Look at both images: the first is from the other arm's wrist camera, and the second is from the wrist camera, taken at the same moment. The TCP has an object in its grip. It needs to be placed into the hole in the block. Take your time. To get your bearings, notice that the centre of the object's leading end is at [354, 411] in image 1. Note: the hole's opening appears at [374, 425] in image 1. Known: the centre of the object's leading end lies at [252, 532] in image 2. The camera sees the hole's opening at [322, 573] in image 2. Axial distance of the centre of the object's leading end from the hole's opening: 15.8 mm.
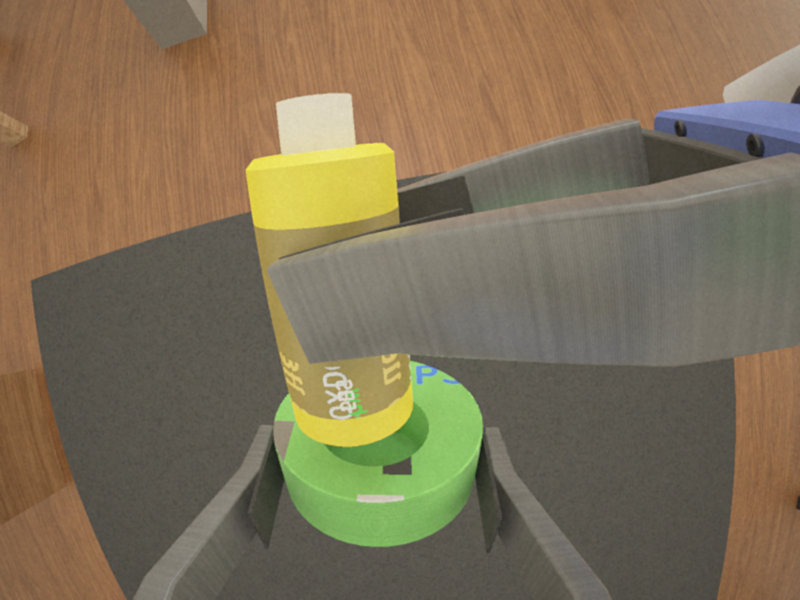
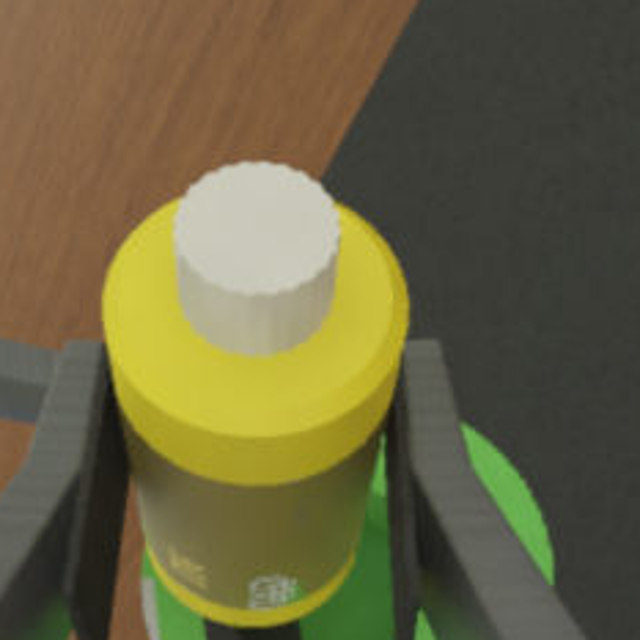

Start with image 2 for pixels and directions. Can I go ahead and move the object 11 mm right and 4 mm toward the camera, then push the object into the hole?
No. Tilt the object's rear end 3.6° left and 4.5° toward the camera, pivoting on its leading end. Then make that move, and slide it straight in.
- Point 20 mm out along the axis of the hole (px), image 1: [372, 378]
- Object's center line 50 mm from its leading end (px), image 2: [254, 387]
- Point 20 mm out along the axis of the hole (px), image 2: [322, 542]
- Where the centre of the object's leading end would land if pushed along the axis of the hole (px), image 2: [256, 557]
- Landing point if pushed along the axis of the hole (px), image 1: [358, 448]
